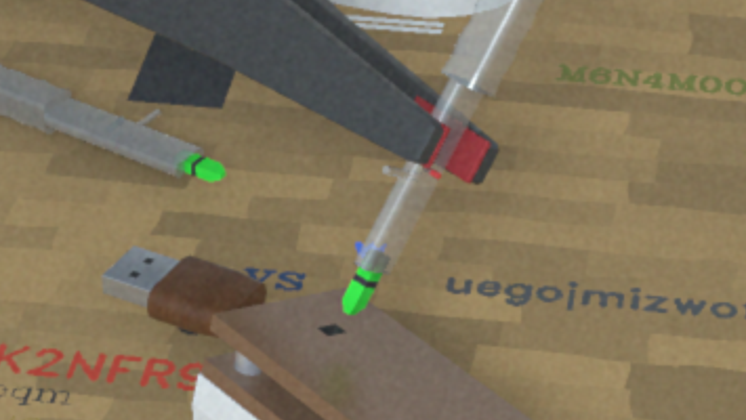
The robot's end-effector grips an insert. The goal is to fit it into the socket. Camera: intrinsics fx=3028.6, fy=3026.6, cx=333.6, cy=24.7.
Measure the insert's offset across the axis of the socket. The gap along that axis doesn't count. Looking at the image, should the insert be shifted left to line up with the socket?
Yes
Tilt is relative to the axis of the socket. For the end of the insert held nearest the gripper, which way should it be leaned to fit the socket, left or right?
left
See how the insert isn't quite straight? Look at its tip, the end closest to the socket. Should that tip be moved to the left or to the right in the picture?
Right
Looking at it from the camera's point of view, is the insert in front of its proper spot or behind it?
front
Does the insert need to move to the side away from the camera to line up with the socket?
Yes
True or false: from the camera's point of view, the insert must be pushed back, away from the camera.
True
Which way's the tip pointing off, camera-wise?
Toward the camera.
